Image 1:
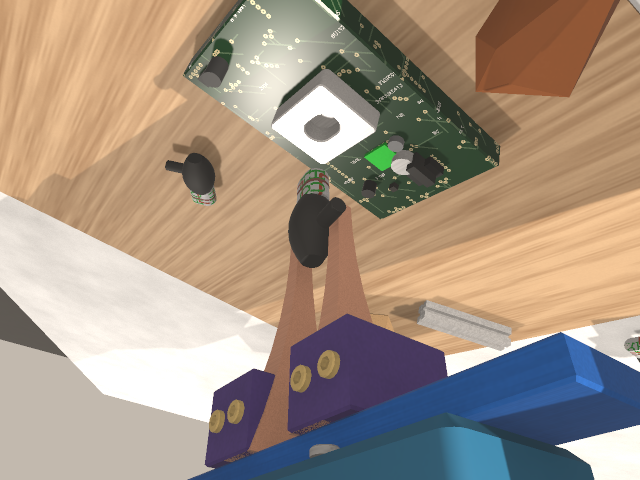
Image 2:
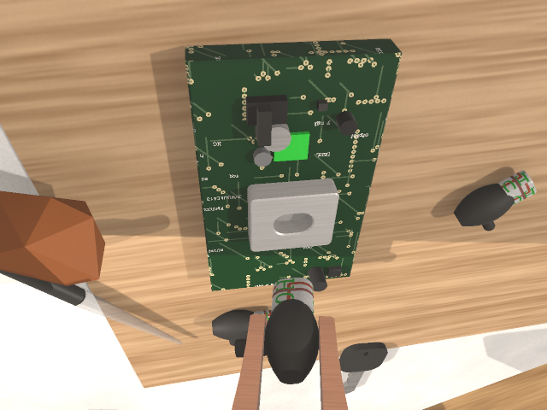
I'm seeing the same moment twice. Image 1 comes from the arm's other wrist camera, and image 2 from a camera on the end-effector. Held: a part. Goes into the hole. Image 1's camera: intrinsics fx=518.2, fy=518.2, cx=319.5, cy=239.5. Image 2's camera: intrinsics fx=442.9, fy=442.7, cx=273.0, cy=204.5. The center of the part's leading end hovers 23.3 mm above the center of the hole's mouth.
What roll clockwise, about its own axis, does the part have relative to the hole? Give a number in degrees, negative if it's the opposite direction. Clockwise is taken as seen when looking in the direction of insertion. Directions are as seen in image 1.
-11

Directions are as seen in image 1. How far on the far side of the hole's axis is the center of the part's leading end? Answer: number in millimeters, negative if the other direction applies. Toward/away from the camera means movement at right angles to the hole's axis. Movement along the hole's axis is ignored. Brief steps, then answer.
Image 1: leading end at [313, 180], hole at [321, 128]
Image 2: leading end at [293, 286], hole at [293, 224]
Let g be the gap along the axis, d the offset away from image 1's camera, and s the offset to the right in image 1
s ≈ 2.1 mm
In image 1 it looks 14.3 mm out along the axis: 0.73 g + 0.69 d - 0.01 s = 14.3
In image 2 it looks -4.3 mm across the axis (right is positive): 0.97 d - 0.24 s = -4.3
Solving: g = 23.3 mm, d = -3.9 mm
So: -3.9

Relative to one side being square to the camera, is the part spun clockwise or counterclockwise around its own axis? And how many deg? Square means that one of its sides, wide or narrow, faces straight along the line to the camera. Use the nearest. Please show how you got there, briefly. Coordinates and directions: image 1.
Across its leading end, its midline runs from [302, 176] to [323, 184]
Square to the camera, that would run from [301, 180] to [324, 180]
So it's rolled about 28° clockwise
So: 28° clockwise

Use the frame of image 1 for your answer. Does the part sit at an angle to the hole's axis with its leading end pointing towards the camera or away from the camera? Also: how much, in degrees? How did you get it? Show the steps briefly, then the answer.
Leading end at [313, 180]
20 mm back along its center line: [312, 237]
If it were straight, that would be at [294, 239]
The difference has a component of 4.8 px towards the camera
At about 2.02 px/mm, that's 4.8 / 2.02 = 2.4 mm
Its back end leans asin(2.4 / 20) = 7° that way, so its leading end points away from the camera
So: 7° away

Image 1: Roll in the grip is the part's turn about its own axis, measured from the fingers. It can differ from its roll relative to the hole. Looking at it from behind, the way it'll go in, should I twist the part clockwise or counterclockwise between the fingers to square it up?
clockwise

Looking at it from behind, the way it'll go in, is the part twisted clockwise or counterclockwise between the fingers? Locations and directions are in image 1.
counterclockwise
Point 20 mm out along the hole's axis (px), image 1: [306, 177]
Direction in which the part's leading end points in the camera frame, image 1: [0.00, -0.80, 0.60]
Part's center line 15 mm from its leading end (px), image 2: [292, 331]
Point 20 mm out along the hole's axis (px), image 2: [306, 275]
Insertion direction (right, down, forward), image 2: [-0.15, -0.68, 0.72]
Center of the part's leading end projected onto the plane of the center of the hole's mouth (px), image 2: [279, 225]
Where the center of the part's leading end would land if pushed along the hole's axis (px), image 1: [331, 122]
